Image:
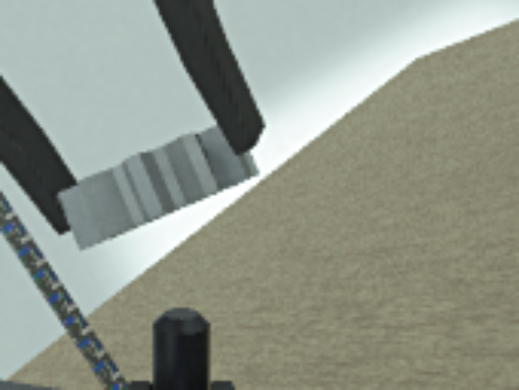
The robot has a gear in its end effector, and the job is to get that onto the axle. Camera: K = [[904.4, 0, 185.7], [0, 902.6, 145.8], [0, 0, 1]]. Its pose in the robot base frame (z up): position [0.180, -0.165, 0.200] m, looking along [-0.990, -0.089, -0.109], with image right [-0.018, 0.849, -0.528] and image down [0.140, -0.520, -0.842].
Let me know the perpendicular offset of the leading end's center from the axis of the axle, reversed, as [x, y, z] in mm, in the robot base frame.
[12.4, 1.9, -1.2]
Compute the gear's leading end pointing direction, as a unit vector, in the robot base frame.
[0.20, -0.14, -0.97]
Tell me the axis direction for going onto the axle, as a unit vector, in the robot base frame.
[0.00, -0.53, -0.85]
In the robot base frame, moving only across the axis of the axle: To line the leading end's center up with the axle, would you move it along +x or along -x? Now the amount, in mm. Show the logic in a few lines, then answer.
Move right ≈ 1.9 mm, along [-0.03, 0.85, -0.53]
Move to the far side ≈ -12.5 mm, along [-1.00, -0.03, 0.01]
x: 1.9 × -0.03 + -12.5 × -1.0 = 12.4 mm
=> 12.4 mm +x
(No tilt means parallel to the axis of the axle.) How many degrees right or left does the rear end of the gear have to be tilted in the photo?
23° right.
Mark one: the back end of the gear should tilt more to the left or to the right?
right
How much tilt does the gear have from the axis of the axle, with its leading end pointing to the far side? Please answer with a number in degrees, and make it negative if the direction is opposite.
-13
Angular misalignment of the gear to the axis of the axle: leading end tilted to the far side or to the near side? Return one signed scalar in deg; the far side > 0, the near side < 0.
-13
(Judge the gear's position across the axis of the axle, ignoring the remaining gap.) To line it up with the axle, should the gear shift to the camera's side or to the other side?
the camera's side
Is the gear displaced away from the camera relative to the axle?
Yes
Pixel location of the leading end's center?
(170, 212)
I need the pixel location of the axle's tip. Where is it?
(181, 313)
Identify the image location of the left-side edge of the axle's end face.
(163, 313)
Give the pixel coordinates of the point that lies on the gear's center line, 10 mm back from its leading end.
(150, 164)
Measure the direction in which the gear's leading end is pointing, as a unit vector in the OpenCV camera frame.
[0.39, 0.92, -0.08]
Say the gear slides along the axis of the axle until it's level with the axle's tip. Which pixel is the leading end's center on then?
(170, 292)
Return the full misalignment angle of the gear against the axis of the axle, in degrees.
26
